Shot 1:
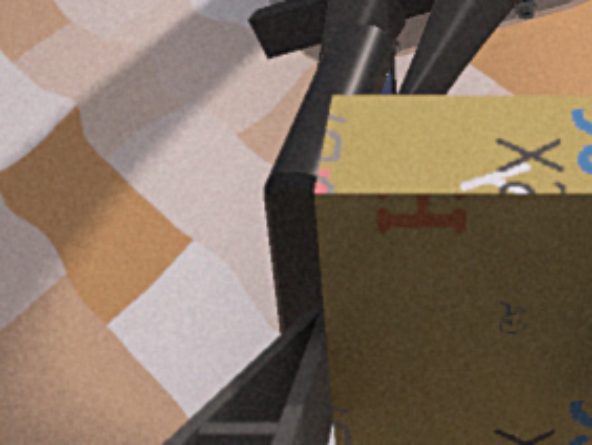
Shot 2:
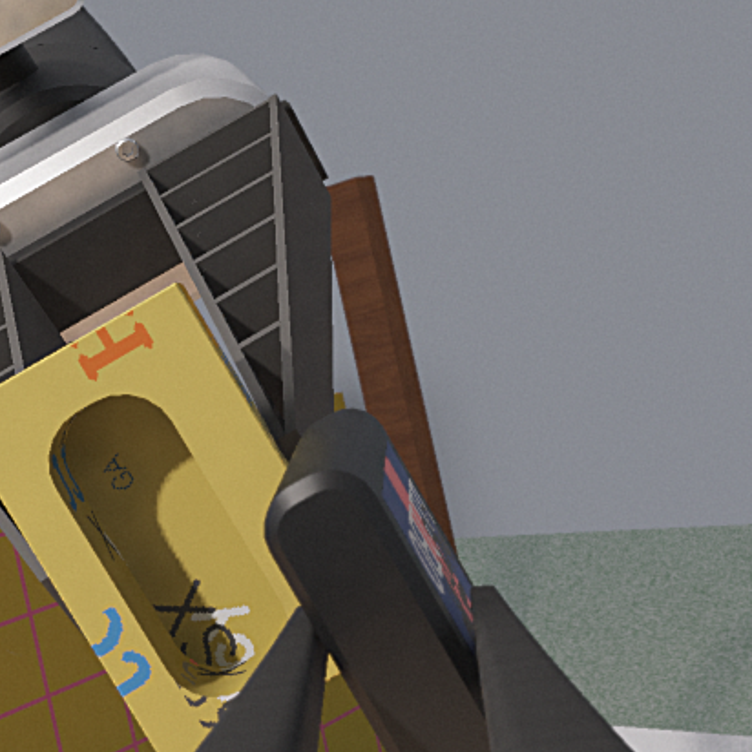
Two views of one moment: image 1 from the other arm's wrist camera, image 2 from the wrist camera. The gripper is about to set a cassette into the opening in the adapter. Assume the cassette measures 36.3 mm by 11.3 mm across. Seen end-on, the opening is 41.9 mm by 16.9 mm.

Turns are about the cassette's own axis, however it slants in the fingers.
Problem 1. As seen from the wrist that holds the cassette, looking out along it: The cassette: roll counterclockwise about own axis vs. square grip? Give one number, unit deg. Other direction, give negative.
23
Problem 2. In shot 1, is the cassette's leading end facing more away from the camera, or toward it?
Toward
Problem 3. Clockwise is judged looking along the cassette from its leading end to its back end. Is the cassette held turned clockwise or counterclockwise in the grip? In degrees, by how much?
23° clockwise
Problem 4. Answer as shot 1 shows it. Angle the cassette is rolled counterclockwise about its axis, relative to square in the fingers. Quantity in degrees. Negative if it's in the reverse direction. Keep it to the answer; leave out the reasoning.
-23
